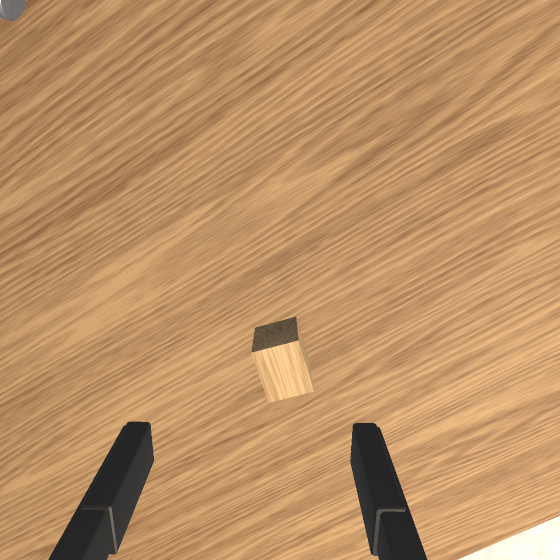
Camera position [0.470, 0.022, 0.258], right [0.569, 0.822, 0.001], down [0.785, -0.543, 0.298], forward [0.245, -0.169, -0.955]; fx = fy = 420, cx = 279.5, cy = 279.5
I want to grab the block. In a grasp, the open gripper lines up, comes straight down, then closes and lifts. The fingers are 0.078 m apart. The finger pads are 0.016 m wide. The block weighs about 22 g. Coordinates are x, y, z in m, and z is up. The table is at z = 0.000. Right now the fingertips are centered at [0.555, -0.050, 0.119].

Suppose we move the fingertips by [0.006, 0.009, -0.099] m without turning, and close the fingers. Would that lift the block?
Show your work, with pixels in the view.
Open fingertips: [215, 334] and [341, 335]
Their height above the table: 0.020 m
Way in: clear.
The fingers overlap it by 0.016 m from their tips.
Width at the pads: 0.030 m
Once gripped, the pads press on it about 10° from head-on.
Weight: about 22 g
Center of mass: [282, 357], 0.015 m horizontally from the middle of where it's gripped
The pads can hold that.
Answer: Yes

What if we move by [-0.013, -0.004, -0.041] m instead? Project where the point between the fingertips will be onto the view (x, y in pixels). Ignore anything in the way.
[234, 371]

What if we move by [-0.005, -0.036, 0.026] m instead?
[154, 532]
